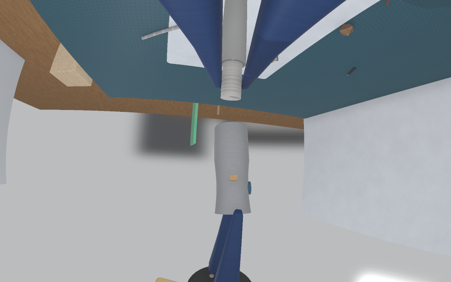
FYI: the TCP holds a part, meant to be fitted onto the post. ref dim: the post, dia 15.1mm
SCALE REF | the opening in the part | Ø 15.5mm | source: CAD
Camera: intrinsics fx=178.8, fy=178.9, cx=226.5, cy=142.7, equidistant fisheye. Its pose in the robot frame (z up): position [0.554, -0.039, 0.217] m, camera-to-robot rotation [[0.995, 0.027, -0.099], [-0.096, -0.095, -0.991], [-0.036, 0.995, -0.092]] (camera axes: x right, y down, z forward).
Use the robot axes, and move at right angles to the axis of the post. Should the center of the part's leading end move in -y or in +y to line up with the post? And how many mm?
Hard to tell from this view: probably between 9.0 mm -y and 4.0 mm +y. I'd look again from closer, or from another side.
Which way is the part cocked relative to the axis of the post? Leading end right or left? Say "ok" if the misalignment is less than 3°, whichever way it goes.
Left
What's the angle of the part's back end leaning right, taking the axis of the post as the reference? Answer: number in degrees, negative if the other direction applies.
4
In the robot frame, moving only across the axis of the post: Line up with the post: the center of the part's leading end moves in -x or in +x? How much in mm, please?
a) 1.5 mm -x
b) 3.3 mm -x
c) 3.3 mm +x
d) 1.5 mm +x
a
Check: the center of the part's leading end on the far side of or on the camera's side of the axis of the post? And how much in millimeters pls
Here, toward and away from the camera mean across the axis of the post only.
Hard to tell from this view: somewhere between 8.0 mm to the camera's side and 6.0 mm to the far side. I'd look again from closer, or from another side.
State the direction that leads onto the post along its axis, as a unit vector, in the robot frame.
[0.03, 0.11, -0.99]
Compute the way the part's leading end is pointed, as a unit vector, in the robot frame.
[-0.07, -0.22, -0.97]
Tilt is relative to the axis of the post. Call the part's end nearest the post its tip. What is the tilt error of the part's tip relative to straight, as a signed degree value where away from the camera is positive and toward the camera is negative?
+20°
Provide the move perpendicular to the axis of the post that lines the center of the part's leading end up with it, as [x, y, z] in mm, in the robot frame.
[-1.5, -1.8, -0.2]
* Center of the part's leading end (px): (230, 128)
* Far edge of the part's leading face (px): (230, 134)
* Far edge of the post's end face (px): (230, 100)
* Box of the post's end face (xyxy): [220, 95, 240, 100]
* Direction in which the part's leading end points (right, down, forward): [-0.02, -0.95, 0.31]
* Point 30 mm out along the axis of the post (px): (228, 138)
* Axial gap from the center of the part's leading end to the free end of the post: 22.5 mm
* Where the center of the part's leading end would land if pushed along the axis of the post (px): (232, 97)
